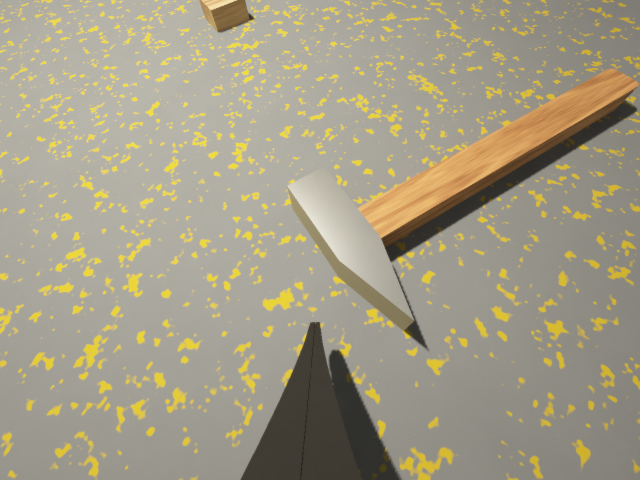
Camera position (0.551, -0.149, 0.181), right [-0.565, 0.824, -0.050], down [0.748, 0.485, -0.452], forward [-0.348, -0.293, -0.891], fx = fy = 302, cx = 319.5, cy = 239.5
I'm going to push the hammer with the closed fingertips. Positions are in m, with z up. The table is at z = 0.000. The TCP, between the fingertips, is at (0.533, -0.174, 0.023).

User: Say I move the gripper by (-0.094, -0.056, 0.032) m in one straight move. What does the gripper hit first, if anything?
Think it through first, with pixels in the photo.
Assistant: Path of the gripper's tip: (315, 328) to (324, 125)
Height above the table: 0.023 m to 0.055 m
Nothing is in the way.
Answer: Nothing
